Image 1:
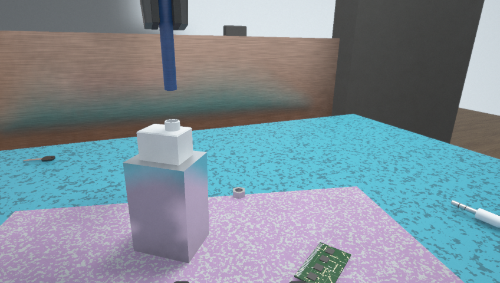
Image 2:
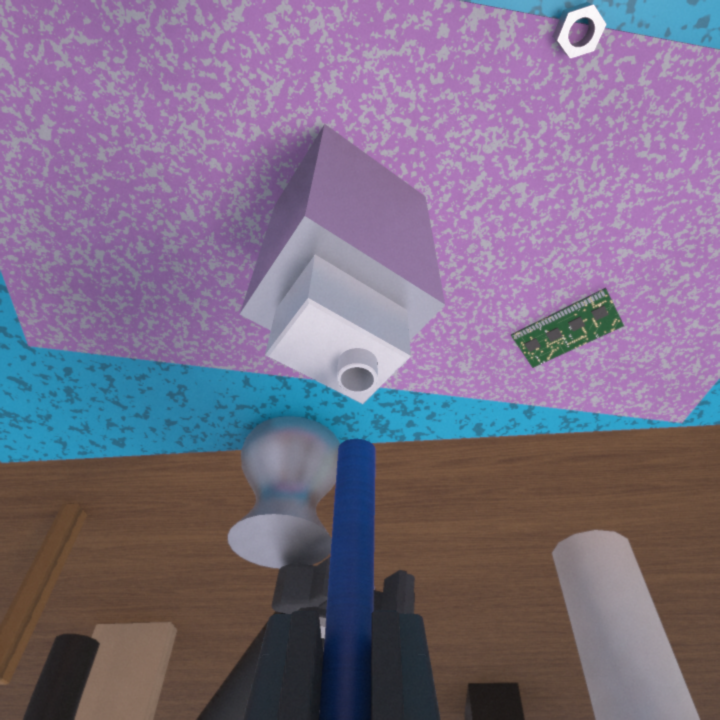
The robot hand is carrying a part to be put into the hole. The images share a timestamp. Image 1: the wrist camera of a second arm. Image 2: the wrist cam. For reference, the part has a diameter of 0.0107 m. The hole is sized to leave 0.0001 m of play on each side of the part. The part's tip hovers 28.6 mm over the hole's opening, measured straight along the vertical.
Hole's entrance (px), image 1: (172, 120)
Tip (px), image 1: (170, 89)
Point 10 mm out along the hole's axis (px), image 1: (171, 110)
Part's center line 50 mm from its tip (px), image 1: (166, 28)
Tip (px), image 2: (356, 449)
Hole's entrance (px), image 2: (357, 379)
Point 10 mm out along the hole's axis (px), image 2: (356, 401)
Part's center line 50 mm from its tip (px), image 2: (348, 638)
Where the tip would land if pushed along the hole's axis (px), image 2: (358, 381)
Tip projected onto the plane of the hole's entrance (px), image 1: (172, 121)

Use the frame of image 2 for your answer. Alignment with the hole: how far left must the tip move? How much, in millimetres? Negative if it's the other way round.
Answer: 0.5

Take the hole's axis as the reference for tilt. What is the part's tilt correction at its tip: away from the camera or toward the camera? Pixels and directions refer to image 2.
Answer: The tip needs 5.1° away from the camera.

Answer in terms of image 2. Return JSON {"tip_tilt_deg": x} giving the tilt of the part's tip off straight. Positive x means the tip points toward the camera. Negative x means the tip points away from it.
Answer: {"tip_tilt_deg": 5.1}

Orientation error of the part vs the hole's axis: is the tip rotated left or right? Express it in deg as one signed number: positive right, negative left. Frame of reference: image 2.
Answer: 0.7
